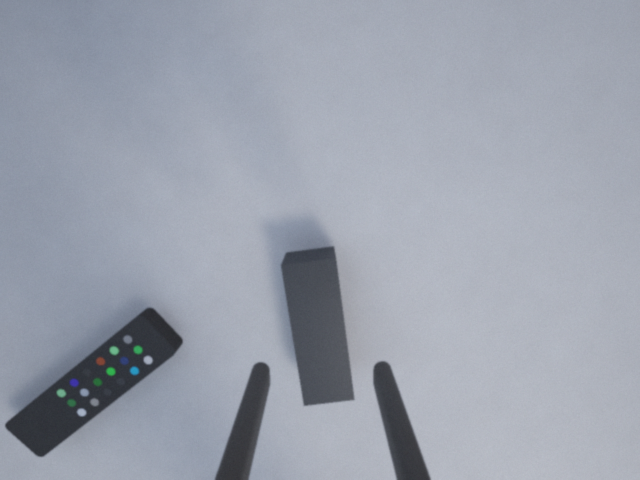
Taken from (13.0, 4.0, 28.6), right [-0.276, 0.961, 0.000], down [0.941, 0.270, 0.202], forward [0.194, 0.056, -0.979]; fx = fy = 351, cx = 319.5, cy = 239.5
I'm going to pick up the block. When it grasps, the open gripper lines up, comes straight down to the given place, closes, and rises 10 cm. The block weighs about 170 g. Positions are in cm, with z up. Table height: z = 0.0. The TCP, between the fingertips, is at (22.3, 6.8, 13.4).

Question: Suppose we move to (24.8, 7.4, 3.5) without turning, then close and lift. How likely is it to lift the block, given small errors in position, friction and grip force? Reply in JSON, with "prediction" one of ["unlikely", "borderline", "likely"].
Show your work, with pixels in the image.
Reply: Open fingertips: (287, 330) and (351, 329)
Their height above the table: 3.5 cm
Way in: clear.
The fingers overlap it by 0.4 cm from their tips.
Width at the pads: 4.1 cm
Once gripped, the pads press on it about 5° from head-on.
Weight: about 170 g
Center of mass: (319, 324), 0.3 cm horizontally from the middle of where it's gripped
The pads can hold that.
Answer: {"prediction": "likely"}

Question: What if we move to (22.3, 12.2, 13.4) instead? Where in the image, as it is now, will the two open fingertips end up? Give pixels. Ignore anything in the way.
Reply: (378, 402) and (478, 402)

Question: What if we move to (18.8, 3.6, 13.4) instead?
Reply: (222, 290) and (330, 289)

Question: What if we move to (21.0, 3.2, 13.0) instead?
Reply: (207, 327) and (309, 326)
